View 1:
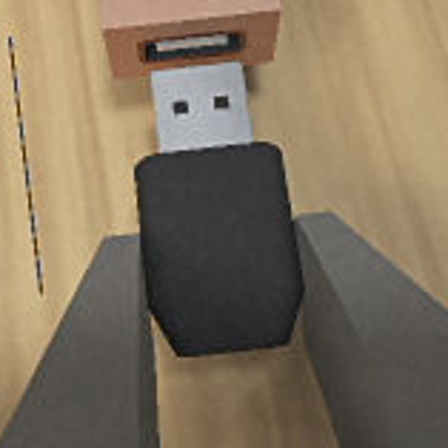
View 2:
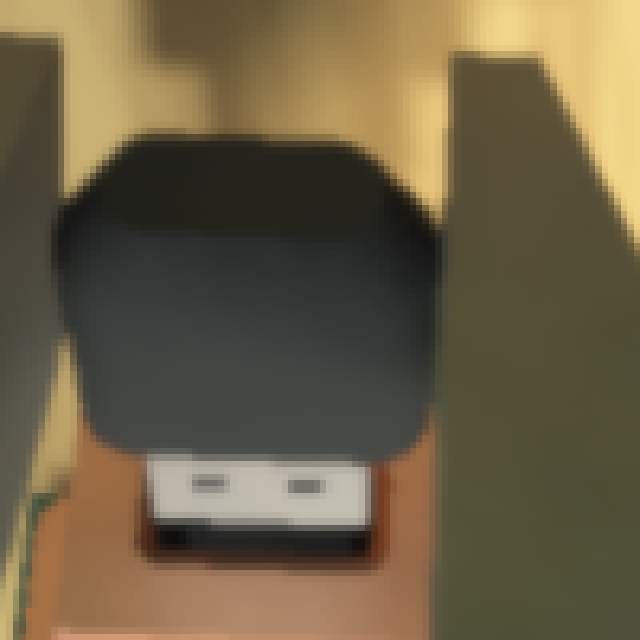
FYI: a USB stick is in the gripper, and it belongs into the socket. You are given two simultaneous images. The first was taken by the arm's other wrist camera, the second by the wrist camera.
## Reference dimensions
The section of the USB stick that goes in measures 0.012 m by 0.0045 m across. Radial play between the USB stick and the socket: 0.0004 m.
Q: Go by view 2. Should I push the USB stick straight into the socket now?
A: Yes. It's lined up and straight, so slide it straight in.
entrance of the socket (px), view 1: (192, 47)
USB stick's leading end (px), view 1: (195, 72)
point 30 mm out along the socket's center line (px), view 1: (221, 265)
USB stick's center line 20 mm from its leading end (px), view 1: (215, 217)
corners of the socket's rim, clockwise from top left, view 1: (144, 43), (240, 32), (238, 50), (146, 60)
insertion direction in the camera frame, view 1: [-0.10, -0.91, 0.39]
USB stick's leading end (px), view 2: (263, 486)
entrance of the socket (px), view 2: (264, 511)
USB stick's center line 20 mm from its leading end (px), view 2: (252, 334)
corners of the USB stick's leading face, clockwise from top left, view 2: (161, 445), (370, 453), (366, 527), (154, 519)
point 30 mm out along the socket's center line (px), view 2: (250, 282)
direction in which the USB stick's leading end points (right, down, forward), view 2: [-0.03, 0.55, 0.84]
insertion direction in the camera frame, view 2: [-0.03, 0.55, 0.84]
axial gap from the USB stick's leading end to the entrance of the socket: 3.9 mm
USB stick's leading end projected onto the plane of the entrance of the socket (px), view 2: (264, 511)
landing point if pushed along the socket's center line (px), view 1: (192, 46)
